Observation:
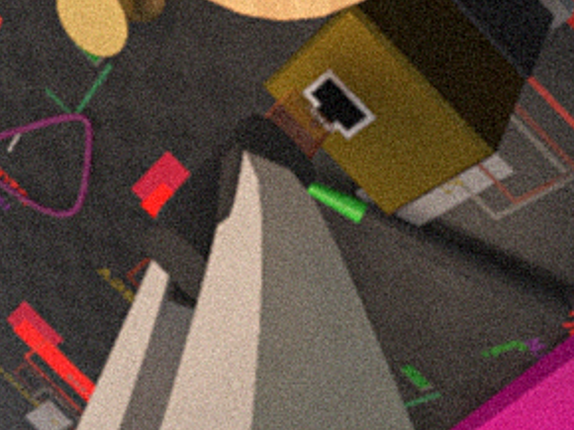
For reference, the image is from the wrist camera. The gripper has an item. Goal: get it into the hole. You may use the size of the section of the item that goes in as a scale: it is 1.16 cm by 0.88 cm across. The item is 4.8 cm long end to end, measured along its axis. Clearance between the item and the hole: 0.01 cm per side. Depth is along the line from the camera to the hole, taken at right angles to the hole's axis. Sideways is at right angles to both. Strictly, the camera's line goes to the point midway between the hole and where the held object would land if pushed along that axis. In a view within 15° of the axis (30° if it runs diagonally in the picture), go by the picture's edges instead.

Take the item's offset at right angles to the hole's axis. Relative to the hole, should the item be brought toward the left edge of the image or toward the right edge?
It should be brought toward the right edge.
